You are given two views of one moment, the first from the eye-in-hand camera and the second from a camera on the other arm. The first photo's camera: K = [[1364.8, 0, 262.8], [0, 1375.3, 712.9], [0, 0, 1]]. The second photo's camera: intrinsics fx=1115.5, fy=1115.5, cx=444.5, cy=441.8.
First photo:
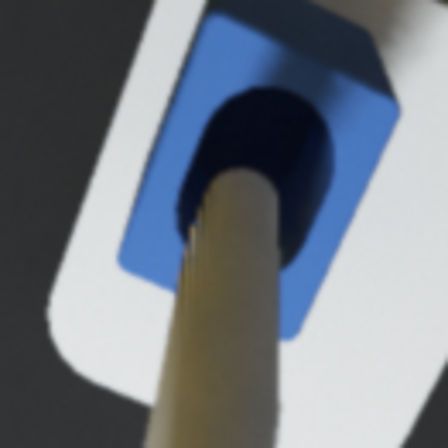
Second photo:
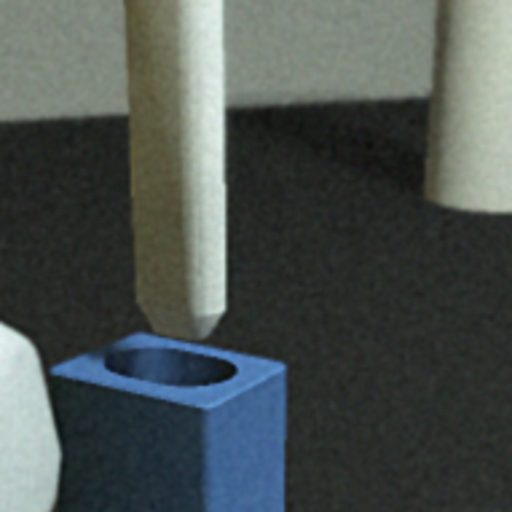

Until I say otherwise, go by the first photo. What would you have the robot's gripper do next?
It's lined up and straight, so push it straight in.
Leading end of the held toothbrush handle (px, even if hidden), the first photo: [230, 225]
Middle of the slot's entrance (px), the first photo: [254, 188]
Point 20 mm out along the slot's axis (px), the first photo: [253, 247]
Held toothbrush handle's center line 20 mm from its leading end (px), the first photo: [224, 291]
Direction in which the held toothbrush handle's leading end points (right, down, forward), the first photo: [0.01, -0.56, 0.83]
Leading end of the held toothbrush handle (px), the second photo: [181, 333]
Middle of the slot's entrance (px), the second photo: [170, 366]
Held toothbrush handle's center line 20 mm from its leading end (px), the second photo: [177, 182]
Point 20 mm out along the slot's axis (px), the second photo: [167, 221]
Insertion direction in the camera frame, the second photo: [-0.07, 0.92, 0.38]
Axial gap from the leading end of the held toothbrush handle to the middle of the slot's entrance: 5.6 mm
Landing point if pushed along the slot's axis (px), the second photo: [182, 372]
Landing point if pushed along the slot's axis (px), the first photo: [231, 210]
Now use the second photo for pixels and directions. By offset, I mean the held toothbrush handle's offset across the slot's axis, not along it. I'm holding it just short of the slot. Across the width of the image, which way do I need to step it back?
To the left.
